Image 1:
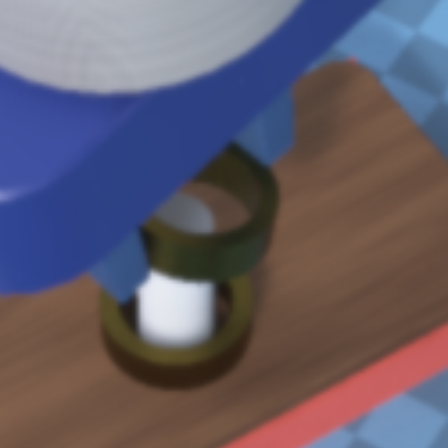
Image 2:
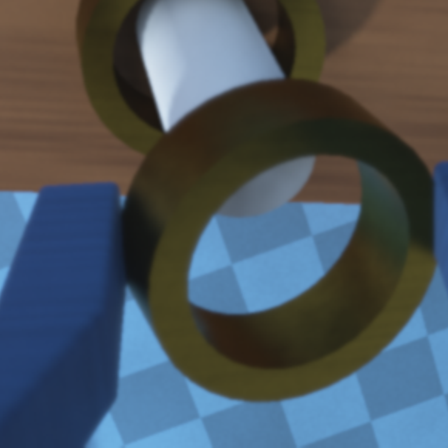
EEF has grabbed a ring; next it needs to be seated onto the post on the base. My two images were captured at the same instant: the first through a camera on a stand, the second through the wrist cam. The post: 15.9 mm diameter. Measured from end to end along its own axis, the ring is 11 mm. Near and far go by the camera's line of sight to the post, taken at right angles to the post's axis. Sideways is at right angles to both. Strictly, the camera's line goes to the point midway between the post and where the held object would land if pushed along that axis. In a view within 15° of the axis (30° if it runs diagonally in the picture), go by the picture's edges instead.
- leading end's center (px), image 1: [193, 225]
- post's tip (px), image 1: [175, 224]
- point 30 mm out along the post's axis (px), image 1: [173, 138]
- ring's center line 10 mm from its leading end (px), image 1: [199, 191]
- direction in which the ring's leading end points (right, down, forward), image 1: [-0.12, 0.71, 0.70]
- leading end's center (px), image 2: [260, 215]
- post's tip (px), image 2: [247, 156]
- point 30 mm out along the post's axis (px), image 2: [314, 316]
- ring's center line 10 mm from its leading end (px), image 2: [298, 261]
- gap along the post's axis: 4.5 mm
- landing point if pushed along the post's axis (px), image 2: [252, 194]
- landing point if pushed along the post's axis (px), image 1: [193, 237]
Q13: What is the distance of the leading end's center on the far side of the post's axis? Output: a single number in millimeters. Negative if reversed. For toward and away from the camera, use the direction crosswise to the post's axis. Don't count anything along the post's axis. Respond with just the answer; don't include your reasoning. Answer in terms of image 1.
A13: -3.4
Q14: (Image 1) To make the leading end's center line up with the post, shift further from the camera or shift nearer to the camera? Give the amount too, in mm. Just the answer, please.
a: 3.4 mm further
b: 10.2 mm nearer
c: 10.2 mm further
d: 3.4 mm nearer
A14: a
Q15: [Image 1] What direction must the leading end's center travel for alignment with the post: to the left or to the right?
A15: left
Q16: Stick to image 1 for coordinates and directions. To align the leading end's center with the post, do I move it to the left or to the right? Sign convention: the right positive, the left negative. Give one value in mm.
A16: -3.8
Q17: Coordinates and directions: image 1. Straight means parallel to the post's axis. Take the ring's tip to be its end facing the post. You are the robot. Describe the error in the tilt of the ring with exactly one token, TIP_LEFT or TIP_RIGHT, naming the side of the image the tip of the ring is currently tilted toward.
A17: TIP_LEFT
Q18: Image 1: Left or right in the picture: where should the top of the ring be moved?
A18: Left
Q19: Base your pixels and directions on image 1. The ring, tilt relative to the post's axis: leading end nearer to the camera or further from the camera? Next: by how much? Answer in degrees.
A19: 8° nearer
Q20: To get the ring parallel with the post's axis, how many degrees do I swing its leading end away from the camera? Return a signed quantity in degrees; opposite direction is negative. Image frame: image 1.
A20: 8
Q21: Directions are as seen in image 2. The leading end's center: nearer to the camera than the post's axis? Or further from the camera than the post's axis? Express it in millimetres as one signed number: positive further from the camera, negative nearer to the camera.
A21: 5.0
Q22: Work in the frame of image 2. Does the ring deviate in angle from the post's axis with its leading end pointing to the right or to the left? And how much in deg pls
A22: 11° left
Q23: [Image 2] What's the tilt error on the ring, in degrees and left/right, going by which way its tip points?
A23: 11° left
